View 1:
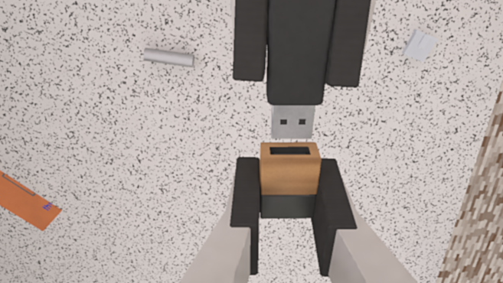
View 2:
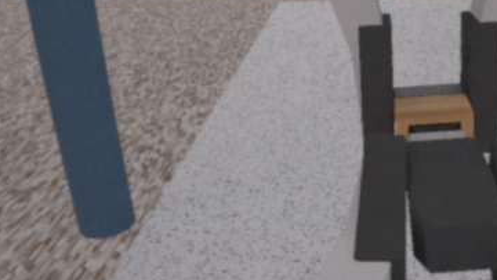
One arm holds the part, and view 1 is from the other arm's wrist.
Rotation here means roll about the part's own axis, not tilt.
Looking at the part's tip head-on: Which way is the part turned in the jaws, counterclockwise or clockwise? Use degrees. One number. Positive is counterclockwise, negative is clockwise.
-5
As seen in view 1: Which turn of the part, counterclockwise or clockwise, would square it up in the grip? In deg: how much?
5 deg clockwise
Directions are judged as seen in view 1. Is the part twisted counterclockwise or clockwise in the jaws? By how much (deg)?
5 deg counterclockwise
